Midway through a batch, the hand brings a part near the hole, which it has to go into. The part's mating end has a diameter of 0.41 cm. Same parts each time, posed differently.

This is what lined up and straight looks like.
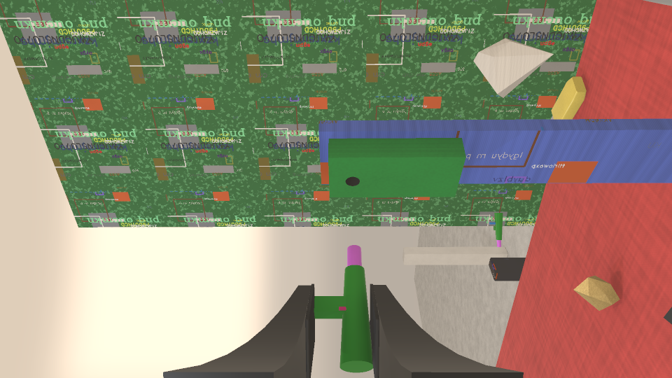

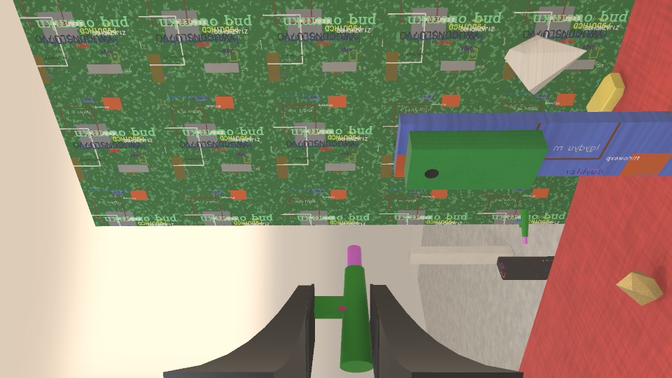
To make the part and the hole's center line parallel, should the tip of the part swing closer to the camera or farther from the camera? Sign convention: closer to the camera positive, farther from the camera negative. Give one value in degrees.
0

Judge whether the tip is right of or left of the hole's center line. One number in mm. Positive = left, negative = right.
25

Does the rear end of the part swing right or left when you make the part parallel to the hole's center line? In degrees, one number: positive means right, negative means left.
0

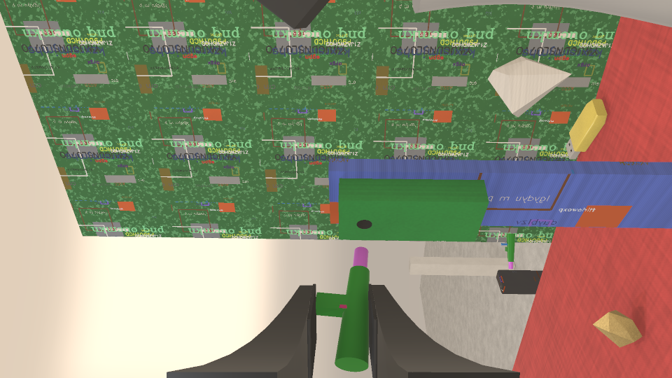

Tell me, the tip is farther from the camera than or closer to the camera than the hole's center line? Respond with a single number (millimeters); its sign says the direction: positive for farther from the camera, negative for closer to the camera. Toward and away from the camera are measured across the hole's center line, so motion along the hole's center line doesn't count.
3

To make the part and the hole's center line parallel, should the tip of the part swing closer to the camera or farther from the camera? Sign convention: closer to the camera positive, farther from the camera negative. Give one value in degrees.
3

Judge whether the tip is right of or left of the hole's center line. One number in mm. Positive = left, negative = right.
1

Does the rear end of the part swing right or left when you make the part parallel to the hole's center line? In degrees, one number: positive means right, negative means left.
4

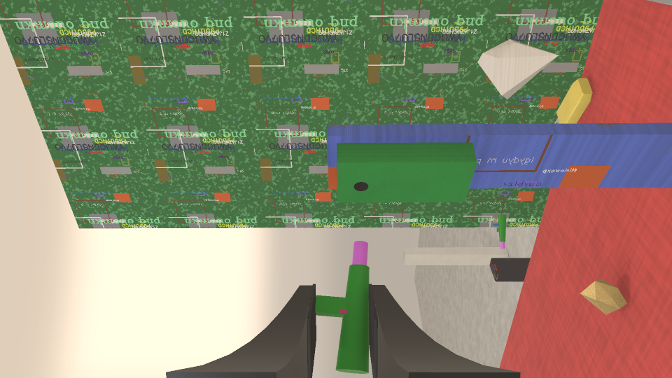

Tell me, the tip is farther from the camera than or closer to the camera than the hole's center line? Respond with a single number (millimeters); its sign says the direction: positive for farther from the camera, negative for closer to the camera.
-3

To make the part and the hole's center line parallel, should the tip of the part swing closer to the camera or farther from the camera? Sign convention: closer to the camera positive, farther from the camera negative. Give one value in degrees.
-13

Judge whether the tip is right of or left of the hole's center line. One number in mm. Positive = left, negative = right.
1

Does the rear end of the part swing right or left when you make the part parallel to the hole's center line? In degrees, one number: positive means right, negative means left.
6

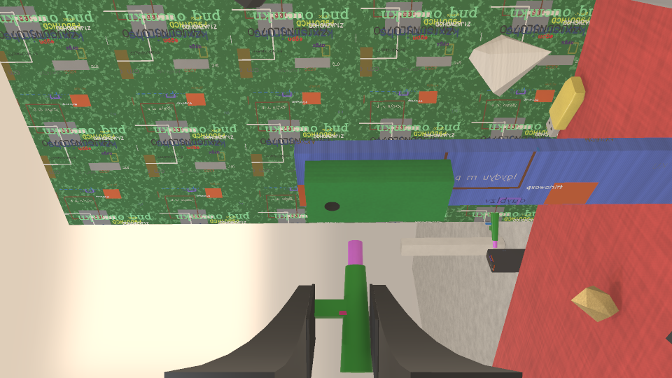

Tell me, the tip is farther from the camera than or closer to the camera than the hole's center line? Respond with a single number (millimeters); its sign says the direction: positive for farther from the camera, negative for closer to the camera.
-1

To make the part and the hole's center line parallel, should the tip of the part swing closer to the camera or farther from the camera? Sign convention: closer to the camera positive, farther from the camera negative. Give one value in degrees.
-16

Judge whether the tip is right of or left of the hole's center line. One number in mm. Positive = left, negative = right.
-6

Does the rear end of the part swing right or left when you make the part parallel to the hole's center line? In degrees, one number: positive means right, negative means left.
1

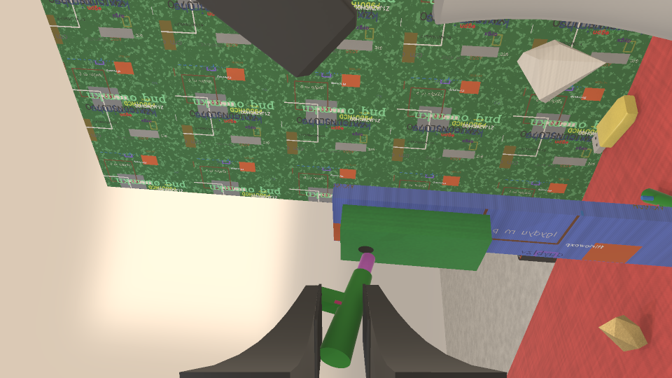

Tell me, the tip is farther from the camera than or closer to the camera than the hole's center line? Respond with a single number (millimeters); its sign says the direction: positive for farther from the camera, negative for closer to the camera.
0

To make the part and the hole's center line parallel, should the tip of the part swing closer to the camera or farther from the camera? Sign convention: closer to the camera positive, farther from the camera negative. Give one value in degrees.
15

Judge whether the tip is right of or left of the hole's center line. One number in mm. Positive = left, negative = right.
-1

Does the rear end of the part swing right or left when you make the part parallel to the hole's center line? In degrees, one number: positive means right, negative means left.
11

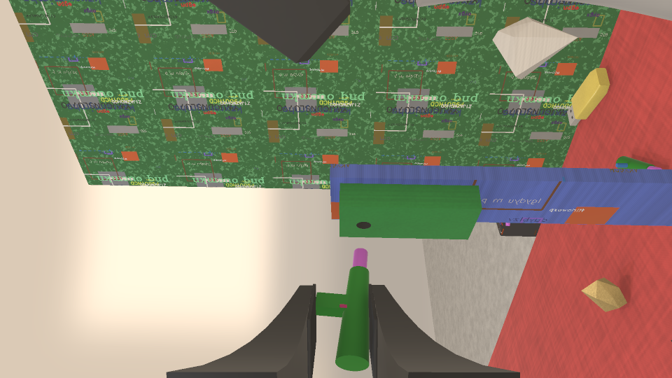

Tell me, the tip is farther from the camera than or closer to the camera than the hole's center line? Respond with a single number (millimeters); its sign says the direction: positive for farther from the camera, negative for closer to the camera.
-5

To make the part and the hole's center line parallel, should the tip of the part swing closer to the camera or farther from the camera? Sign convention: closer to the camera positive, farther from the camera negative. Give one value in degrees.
12

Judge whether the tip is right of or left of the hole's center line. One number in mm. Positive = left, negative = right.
1

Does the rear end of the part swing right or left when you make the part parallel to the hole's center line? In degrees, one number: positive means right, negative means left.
3

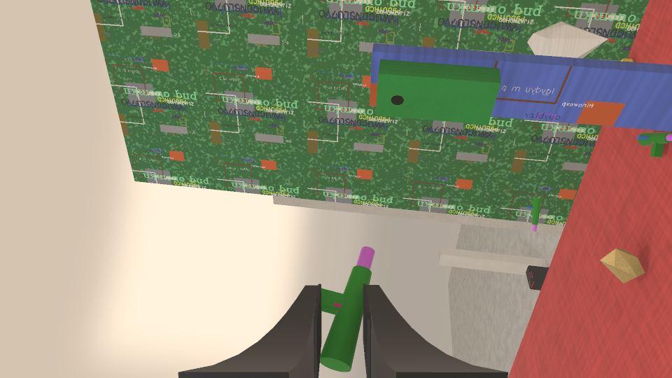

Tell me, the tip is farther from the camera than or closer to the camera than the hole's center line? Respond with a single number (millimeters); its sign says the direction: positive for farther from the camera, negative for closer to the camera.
2

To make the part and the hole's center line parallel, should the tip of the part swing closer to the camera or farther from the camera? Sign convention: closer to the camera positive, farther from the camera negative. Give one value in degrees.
0

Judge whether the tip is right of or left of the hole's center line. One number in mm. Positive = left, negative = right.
4

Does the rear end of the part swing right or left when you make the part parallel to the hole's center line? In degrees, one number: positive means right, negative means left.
8
